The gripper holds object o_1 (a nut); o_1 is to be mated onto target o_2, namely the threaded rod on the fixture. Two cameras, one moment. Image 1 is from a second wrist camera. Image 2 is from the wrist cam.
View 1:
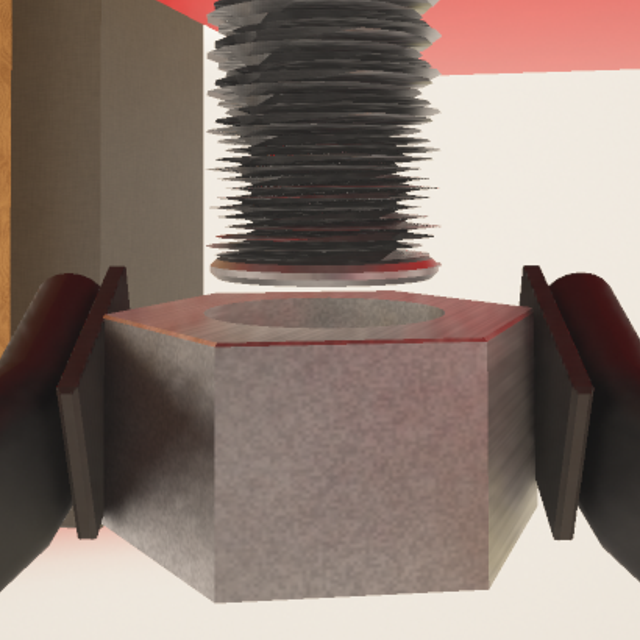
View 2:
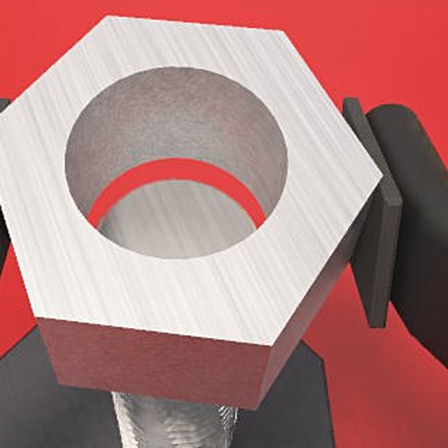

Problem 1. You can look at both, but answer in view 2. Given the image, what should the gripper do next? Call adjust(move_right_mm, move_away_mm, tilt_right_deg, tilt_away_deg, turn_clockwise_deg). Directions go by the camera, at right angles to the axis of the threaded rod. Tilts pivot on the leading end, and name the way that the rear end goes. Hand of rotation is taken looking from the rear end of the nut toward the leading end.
adjust(0.0, -0.2, 0, 0, 0)
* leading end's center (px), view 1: (324, 311)
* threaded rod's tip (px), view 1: (324, 276)
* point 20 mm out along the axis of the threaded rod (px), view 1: (324, 475)
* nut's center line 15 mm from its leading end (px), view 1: (324, 460)
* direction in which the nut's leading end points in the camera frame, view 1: [0.00, -1.00, 0.03]
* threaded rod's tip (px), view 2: (176, 252)
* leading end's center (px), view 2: (176, 239)
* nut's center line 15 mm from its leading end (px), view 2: (176, 179)
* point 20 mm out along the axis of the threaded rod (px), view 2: (176, 173)
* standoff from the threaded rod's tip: 0.35 cm
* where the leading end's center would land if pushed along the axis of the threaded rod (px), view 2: (176, 251)
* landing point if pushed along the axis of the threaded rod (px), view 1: (324, 276)
